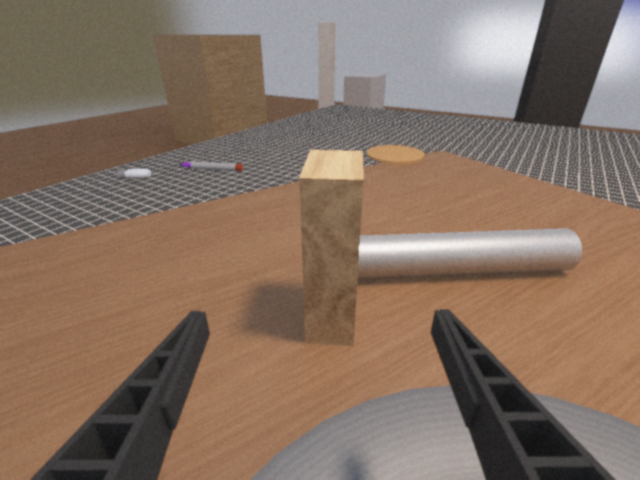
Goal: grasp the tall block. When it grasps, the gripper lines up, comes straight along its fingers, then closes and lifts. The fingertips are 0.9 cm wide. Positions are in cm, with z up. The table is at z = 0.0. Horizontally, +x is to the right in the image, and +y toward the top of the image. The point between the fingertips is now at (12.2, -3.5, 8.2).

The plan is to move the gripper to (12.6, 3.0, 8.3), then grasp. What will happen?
The fingers miss it, and close on air.

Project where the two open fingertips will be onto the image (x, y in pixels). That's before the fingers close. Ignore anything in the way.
(255, 223) and (402, 222)
